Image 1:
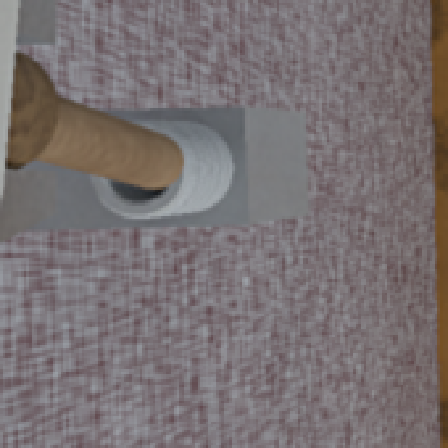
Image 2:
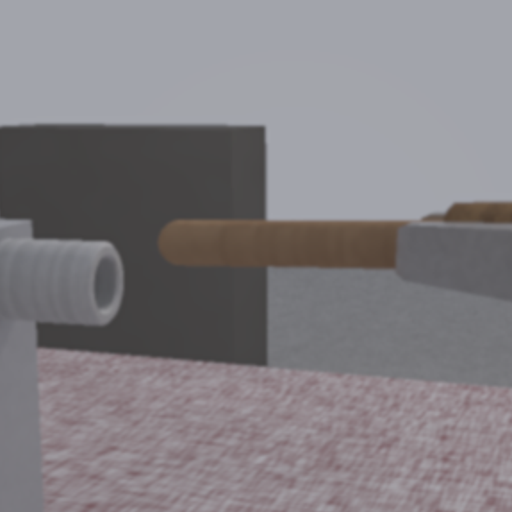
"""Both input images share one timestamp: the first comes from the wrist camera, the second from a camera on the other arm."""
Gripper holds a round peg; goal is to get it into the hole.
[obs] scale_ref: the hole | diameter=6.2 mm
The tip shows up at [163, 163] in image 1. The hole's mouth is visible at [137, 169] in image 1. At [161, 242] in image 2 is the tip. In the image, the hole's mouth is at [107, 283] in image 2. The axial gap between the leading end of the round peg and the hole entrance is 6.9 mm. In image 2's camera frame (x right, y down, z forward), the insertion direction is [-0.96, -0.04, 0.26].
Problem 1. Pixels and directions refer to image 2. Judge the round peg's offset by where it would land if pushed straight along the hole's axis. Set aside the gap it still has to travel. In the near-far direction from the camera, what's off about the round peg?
It's too near the camera.
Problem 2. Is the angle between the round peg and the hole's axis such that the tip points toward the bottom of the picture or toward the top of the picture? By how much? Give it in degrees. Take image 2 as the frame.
down, 1°
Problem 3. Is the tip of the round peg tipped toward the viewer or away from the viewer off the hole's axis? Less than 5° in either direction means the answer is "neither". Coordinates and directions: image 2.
away
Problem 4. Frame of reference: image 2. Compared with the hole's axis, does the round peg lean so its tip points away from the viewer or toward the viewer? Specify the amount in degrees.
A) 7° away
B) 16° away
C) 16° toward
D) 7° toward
A
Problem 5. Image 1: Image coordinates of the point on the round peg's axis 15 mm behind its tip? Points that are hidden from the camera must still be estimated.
[97, 143]
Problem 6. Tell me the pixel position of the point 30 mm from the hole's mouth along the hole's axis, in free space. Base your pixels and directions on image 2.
[367, 296]
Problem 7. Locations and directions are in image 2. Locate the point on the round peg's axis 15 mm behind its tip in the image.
[287, 243]
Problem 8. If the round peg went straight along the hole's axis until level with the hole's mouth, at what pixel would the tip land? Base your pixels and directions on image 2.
[104, 240]
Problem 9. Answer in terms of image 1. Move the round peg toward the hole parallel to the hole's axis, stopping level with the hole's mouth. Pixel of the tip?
[191, 163]
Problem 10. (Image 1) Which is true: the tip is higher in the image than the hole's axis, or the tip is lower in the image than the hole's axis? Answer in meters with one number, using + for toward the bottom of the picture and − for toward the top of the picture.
-0.0004
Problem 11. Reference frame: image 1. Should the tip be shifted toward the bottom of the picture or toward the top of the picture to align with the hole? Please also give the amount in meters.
down, 0.0004 m
